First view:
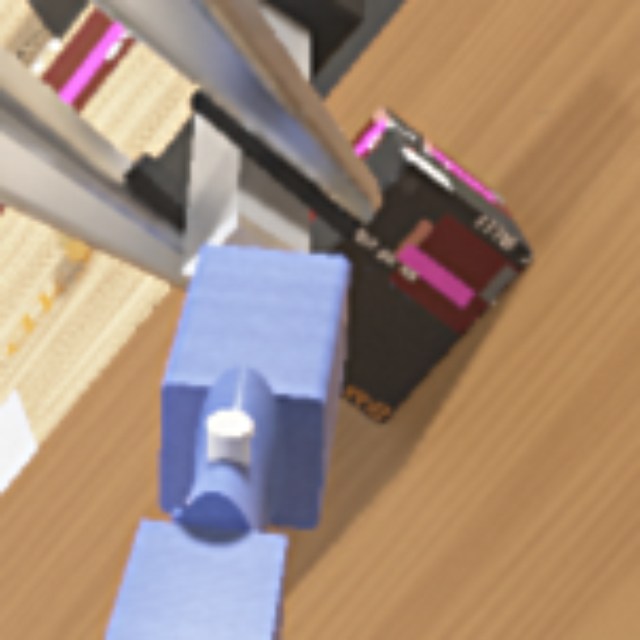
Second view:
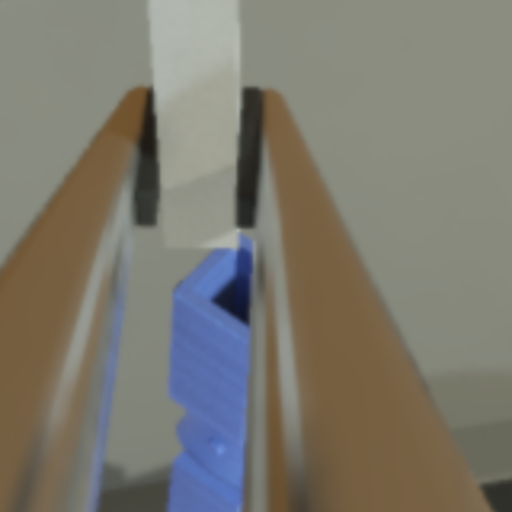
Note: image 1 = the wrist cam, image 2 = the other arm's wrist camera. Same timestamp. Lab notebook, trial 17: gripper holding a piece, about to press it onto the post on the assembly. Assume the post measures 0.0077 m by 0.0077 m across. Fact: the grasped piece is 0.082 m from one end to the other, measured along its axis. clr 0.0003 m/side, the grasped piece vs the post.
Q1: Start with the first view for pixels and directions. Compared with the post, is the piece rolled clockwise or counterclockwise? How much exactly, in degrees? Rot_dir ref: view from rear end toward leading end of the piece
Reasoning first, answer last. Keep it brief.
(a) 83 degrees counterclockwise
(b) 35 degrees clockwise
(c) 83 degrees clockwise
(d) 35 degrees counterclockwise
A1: Across its leading end, its midline runs from [198, 304] to [346, 319]
Matched to the post, that would run from [213, 269] to [331, 353]
So it's rolled about 35° counterclockwise
=> d
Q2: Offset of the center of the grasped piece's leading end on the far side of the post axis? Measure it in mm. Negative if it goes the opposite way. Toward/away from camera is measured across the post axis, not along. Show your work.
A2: The first view: leading end at [272, 311], post at [245, 269]
The second view: leading end at [244, 285], post at [203, 221]
Let g be the gap along the axis, d the offset away from the first view's camera, and s the offset to the right in the first view
s ≈ 2.3 mm
In the first view it looks 3.2 mm out along the axis: 0.54 g + 0.84 d - 0.01 s = 3.2
In the second view it looks 7.2 mm out along the axis: 0.58 g - 0.52 d - 0.62 s = 7.2
Solving: g = 11.6 mm, d = -3.6 mm
=> -3.6
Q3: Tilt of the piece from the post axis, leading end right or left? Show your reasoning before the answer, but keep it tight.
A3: Leading end at [272, 311]
30 mm back along its center line: [220, 549]
If it were straight, that would be at [265, 552]
The difference has a component of 45.4 px left
At about 14.59 px/mm, that's 45.4 / 14.59 = 3.1 mm
Its rear end leans asin(3.1 / 30) = 6° that way, so its leading end points right
=> Right
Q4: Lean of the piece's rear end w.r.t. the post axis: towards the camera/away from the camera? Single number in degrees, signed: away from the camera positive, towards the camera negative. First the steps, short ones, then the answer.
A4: If it were straight, the piece would be seen about 33° from end-on
It's seen about 34° from end-on
Its rear end leans 34 - 33 = 1° away from the camera, so its leading end points towards the camera
=> 1
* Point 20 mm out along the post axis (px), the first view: [238, 408]
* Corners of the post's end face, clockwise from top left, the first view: [237, 224], [298, 264], [252, 313], [192, 275]
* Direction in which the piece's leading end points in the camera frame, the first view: [0.18, -0.47, 0.87]
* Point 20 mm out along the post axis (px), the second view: [207, 323]
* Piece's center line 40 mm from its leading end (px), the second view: [226, 483]
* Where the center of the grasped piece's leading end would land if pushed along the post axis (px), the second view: [243, 223]
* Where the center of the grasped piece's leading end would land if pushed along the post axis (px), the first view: [274, 234]
